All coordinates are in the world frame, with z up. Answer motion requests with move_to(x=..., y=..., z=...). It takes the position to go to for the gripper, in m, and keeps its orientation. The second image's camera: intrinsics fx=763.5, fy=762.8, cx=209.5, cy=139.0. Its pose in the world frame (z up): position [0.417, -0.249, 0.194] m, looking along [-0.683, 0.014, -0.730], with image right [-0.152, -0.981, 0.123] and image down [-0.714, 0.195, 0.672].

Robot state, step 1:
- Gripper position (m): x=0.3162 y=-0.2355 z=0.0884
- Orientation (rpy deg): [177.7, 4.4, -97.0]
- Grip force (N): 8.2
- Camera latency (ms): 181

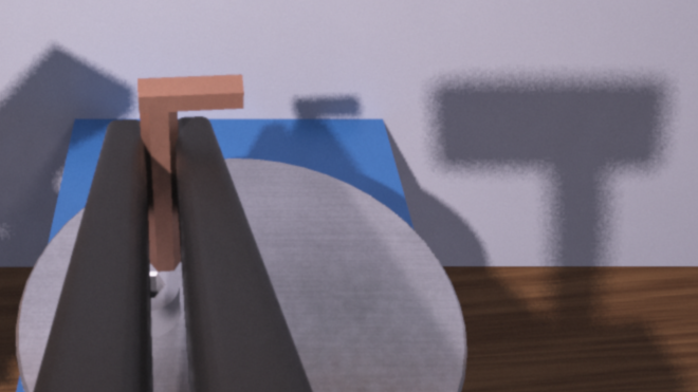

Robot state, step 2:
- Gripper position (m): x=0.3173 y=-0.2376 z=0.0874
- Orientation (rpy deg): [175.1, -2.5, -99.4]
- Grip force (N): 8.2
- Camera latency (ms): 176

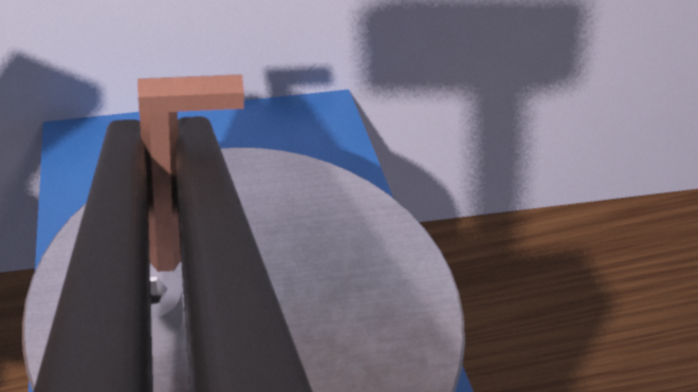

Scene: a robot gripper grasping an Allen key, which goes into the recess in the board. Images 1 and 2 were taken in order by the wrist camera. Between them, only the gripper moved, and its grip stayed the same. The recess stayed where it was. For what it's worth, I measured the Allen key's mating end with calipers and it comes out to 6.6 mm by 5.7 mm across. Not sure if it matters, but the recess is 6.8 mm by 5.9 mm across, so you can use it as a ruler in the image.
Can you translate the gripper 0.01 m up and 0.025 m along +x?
move_to(x=0.3423, y=-0.2376, z=0.0974)
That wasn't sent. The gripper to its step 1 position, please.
move_to(x=0.3162, y=-0.2355, z=0.0884)
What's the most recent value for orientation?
[175.1, -2.5, -99.4]
